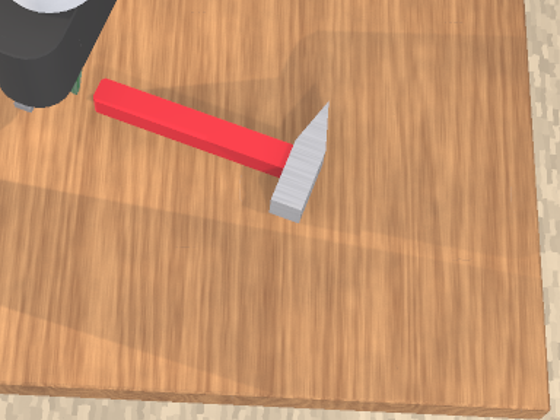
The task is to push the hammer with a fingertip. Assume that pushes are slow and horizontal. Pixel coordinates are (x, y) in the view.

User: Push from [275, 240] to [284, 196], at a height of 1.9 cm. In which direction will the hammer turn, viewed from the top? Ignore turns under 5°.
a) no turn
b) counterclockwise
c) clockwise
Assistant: a
